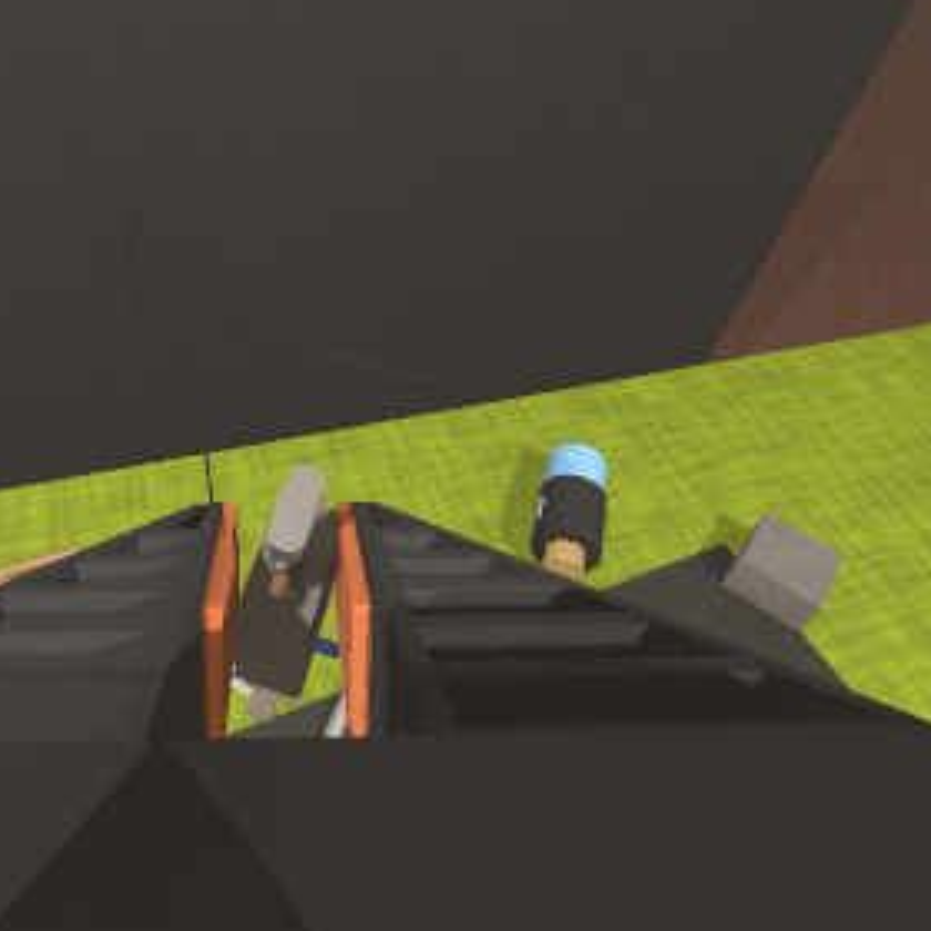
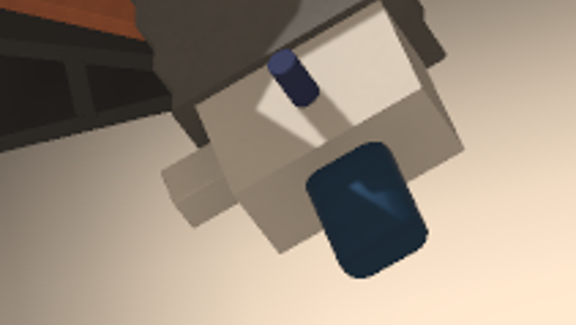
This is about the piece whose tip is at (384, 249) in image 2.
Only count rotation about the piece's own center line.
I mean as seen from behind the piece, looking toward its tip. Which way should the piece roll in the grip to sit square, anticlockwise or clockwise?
Anticlockwise
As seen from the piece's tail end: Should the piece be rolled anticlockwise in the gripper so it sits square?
Yes
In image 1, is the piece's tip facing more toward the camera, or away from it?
Away
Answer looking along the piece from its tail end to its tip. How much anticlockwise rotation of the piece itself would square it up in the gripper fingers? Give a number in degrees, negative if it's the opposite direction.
19
